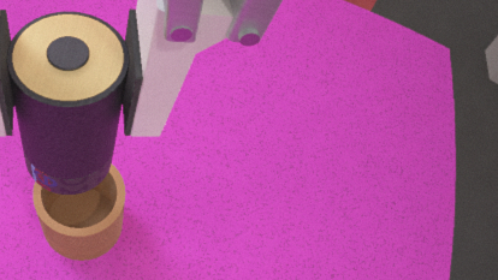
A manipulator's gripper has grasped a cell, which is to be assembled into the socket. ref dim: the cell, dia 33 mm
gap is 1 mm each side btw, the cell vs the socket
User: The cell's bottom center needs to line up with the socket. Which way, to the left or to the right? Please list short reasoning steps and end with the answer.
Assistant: Bottom at (68, 154), socket at (78, 192)
Gap along the axis ≈ 42.4 mm
Pushed straight in, it lands at (74, 199)
Its miss has a component of 5.2 px to the left
Scale that way ≈ 2.2 px/mm
Offset = 5.2 / 2.2 = 2.4 mm
=> Right

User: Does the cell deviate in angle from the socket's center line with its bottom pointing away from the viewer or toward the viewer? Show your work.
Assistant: Bottom at (68, 154)
50 mm back along its center line: (68, 77)
If it were straight, that would be at (57, 72)
The difference has a component of 6.3 px toward the viewer
At about 2.7 px/mm, that's 6.3 / 2.7 = 2.3 mm
Its back end leans asin(2.3 / 50) = 3° that way, so its bottom points away from the viewer
=> Away

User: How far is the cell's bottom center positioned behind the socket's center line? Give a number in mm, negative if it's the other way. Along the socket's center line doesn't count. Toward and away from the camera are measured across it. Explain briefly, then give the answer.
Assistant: Bottom at (68, 154), socket at (78, 192)
Gap along the axis ≈ 42.4 mm
Pushed straight in, it lands at (74, 199)
Its miss has a component of 6.5 px toward the viewer
Scale that way ≈ 2.01 px/mm
Offset = 6.5 / 2.01 = 3.2 mm
=> -3.2

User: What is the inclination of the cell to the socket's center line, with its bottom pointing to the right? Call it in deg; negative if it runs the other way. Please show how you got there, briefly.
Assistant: Bottom at (68, 154)
50 mm back along its center line: (68, 77)
If it were straight, that would be at (57, 72)
The difference has a component of 10.2 px to the right
At about 3.49 px/mm, that's 10.2 / 3.49 = 2.9 mm
Its back end leans asin(2.9 / 50) = 3° that way, so its bottom points to the left
=> -3

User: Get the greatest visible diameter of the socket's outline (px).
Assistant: 76 px

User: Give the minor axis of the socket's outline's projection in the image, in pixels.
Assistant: 69 px

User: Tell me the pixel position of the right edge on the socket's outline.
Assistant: (116, 187)

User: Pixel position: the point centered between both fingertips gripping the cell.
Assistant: (68, 102)
